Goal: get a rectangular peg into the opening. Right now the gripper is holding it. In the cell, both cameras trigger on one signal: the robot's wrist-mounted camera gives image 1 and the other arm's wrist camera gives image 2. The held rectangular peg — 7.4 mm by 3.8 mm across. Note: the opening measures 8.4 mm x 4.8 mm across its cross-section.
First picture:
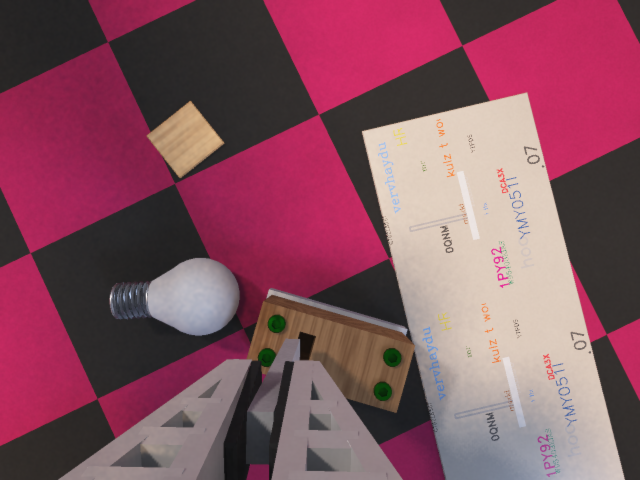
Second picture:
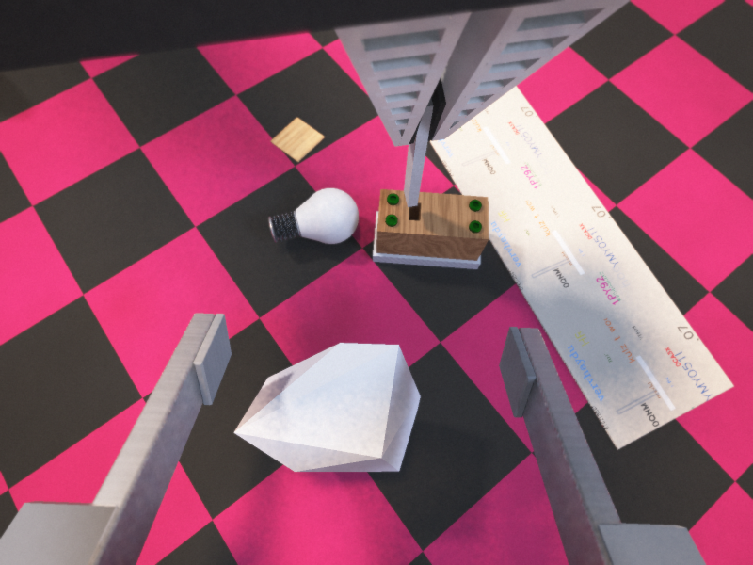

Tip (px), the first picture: [292, 352]
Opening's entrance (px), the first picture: [303, 348]
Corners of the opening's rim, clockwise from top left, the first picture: [299, 331], [316, 336], [308, 364], [291, 359]
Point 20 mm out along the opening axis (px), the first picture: [300, 365]
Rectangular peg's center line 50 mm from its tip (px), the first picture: [264, 425]
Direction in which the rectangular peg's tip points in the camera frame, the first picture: [0.02, 0.03, 1.00]
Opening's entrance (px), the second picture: [414, 211]
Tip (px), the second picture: [410, 198]
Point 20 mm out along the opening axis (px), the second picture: [419, 184]
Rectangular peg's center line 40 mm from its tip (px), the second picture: [419, 130]
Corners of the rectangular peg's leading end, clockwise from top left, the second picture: [403, 191], [413, 189], [417, 205], [407, 207]
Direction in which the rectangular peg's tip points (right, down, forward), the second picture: [0.00, 0.36, 0.93]
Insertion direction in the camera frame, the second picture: [-0.01, 0.36, 0.93]
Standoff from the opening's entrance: 9.9 mm
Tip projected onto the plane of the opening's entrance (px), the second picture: [408, 211]
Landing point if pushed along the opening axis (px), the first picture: [295, 345]
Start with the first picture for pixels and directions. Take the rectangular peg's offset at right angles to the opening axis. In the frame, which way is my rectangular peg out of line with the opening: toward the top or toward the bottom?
top
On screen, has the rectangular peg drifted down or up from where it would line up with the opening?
Up
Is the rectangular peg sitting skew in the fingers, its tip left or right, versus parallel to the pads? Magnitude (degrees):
Right, 0.8°
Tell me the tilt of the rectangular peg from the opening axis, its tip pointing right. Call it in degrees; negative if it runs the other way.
0.9
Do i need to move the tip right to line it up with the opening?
Yes
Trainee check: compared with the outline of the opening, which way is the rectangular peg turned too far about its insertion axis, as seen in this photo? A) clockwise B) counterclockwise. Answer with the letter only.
B
